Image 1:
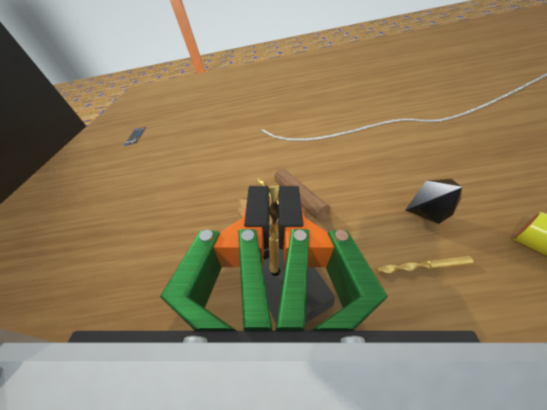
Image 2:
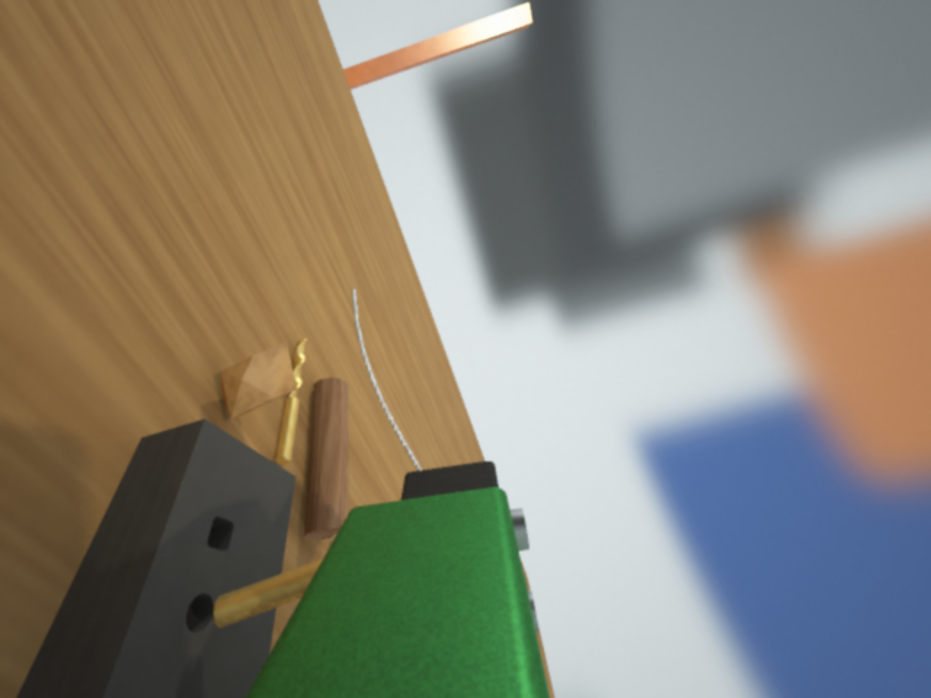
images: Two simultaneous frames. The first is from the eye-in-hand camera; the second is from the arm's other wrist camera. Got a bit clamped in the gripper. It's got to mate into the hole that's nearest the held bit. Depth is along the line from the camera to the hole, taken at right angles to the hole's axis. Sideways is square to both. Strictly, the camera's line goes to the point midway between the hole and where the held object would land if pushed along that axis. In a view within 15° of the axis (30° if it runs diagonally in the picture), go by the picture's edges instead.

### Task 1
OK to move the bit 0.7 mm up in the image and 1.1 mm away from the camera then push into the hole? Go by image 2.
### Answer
Not yet. Tilt the bit's back end 5.5 deg down in the image and 15.4 deg towards the camera, pivoting on its leading end. Then make that move, and slide it straight in.
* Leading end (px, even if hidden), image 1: (274, 270)
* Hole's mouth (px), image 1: (275, 271)
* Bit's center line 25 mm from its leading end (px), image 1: (274, 238)
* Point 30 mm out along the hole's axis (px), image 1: (267, 245)
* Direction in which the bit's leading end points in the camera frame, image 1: [0.00, 0.84, 0.54]
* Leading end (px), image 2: (218, 612)
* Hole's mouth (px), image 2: (200, 612)
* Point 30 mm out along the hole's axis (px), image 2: (353, 572)
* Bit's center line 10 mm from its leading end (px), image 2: (277, 590)
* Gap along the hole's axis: 4.6 mm
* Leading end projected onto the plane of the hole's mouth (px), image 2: (195, 618)
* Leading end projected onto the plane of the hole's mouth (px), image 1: (275, 273)
